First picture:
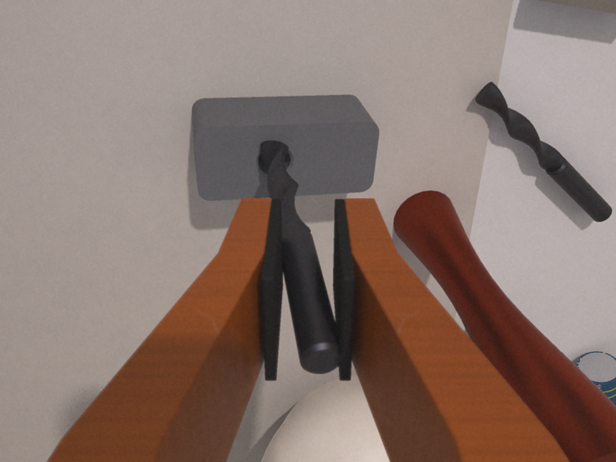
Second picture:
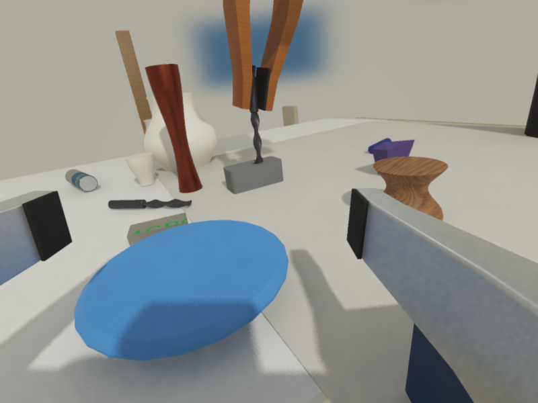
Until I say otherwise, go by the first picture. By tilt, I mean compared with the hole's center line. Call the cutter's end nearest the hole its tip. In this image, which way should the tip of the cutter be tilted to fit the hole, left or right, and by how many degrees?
Left, 3 degrees

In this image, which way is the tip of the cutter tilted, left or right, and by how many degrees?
Right, 3 degrees

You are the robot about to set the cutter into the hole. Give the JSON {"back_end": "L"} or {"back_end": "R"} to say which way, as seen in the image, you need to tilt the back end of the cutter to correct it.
{"back_end": "R"}

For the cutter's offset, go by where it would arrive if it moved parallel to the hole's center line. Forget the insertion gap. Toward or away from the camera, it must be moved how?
Away from the camera
